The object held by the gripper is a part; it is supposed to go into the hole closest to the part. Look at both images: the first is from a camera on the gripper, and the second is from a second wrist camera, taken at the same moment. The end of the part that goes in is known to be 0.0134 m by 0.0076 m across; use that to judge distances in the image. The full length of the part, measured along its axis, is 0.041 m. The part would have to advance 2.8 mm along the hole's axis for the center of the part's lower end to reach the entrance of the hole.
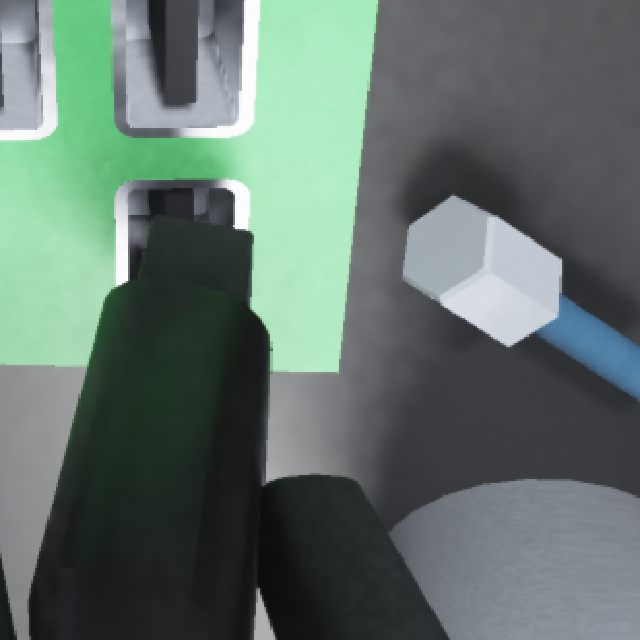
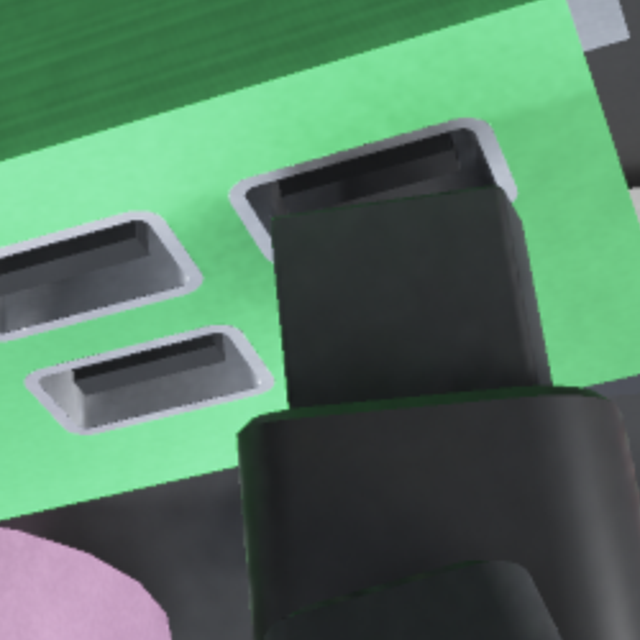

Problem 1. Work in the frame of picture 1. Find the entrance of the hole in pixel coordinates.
(180, 252)
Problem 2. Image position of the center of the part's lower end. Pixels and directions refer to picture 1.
(200, 288)
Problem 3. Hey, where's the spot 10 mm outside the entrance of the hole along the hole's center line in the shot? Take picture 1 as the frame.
(201, 354)
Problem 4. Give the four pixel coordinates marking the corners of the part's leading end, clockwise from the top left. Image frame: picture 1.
(151, 211), (254, 228), (248, 365), (151, 344)
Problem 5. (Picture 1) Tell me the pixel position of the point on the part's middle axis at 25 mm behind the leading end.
(158, 552)
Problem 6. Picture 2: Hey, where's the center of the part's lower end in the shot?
(395, 218)
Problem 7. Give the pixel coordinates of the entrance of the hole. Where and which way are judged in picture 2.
(373, 194)
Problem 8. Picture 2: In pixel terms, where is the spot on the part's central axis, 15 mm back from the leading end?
(435, 493)
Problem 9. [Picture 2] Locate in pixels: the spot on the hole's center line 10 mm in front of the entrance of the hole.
(408, 344)
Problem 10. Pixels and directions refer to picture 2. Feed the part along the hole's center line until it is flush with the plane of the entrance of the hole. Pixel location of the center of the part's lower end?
(386, 179)
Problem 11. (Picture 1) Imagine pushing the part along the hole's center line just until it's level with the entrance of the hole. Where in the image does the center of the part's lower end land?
(194, 262)
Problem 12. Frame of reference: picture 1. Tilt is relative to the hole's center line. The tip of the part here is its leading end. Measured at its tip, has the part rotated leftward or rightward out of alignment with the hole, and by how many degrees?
Rightward, 14°
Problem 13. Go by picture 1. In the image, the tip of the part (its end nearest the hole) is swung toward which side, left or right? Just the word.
right
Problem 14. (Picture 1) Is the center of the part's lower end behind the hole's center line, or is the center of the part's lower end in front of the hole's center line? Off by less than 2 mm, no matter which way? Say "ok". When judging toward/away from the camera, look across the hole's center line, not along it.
ok
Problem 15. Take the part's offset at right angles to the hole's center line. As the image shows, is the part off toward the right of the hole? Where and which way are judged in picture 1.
Yes
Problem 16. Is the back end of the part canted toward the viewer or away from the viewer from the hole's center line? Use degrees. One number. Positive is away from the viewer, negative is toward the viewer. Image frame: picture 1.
-10
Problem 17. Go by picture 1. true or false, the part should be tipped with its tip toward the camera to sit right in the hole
true
